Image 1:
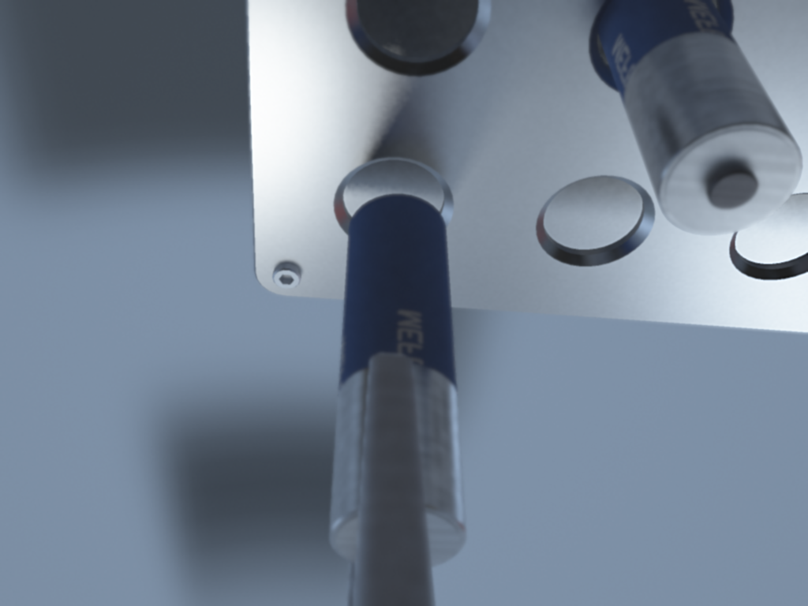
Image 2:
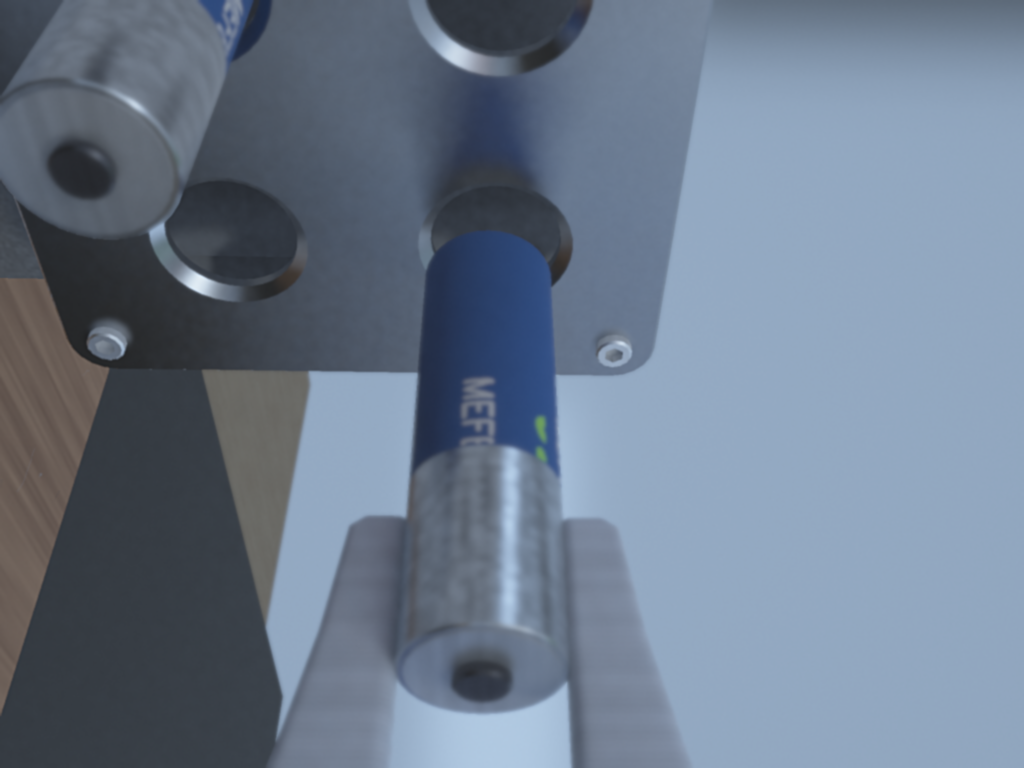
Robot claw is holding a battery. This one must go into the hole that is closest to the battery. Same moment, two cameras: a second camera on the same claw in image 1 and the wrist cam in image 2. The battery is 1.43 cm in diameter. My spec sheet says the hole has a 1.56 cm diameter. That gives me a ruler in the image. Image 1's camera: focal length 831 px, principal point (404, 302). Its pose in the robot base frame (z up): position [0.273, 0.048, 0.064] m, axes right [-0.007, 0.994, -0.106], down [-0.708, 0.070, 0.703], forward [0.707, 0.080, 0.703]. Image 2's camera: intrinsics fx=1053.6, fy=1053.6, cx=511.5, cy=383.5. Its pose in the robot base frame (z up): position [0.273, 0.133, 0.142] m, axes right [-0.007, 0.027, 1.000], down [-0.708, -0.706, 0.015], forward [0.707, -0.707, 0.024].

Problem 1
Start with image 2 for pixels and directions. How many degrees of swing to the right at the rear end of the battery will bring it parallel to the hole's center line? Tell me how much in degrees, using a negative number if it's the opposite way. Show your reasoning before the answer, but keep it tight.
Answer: Tip at (488, 279)
50 mm back along its center line: (482, 674)
If it were straight, that would be at (482, 674)
The difference has a component of 0.0 px to the right
At about 12.41 px/mm, that's 0.0 / 12.41 = 0.0 mm
Its rear end leans asin(0.0 / 50) = 0° that way
Final answer: 0

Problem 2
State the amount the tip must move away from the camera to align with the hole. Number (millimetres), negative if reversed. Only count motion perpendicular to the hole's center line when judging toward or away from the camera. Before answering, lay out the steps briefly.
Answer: Image 2: tip at (488, 279), hole at (495, 247)
Image 1: tip at (397, 230), hole at (393, 207)
Let g be the gap along the axis, d the offset away from image 2's camera, and s the offset to the right in image 2
s ≈ -0.9 mm
In image 2 it looks 3.6 mm out along the axis: 0.61 g + 0.79 d = 3.6
In image 1 it looks 0.6 mm across the axis (right is positive): -1.0 d - 0.09 s = 0.6
Solving: g = 6.6 mm, d = -0.5 mm
Final answer: 0.5

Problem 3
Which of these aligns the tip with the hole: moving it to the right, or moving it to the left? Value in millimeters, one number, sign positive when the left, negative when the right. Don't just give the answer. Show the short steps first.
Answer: Tip at (488, 279), hole at (495, 247)
Gap along the axis ≈ 6.5 mm
Pushed straight in, it lands at (488, 244)
Its miss has a component of 7.2 px to the left
Scale that way ≈ 8.43 px/mm
Offset = 7.2 / 8.43 = 0.9 mm
Final answer: -0.9

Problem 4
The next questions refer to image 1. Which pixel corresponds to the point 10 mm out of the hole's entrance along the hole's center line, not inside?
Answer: (393, 250)

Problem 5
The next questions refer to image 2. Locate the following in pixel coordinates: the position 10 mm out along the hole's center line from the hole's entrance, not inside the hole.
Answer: (495, 302)

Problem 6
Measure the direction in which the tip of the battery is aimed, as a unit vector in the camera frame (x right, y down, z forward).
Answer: [-0.01, -0.71, 0.71]

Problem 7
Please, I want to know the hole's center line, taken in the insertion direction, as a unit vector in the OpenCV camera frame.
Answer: [-0.01, -0.71, 0.71]

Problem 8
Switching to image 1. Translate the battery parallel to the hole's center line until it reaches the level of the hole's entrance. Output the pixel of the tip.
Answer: (397, 203)
